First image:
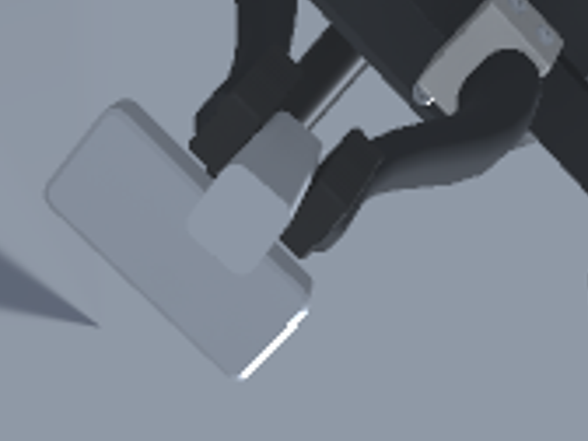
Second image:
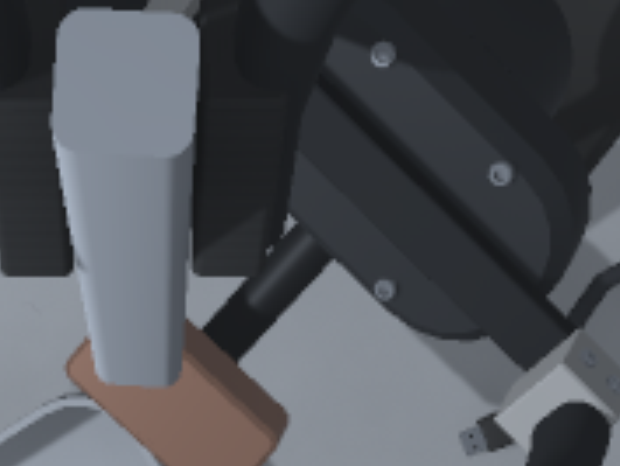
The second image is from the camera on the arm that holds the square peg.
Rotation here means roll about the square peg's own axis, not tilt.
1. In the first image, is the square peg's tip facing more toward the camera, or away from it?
Toward
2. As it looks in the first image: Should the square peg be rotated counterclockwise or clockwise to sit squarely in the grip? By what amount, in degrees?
4 deg clockwise
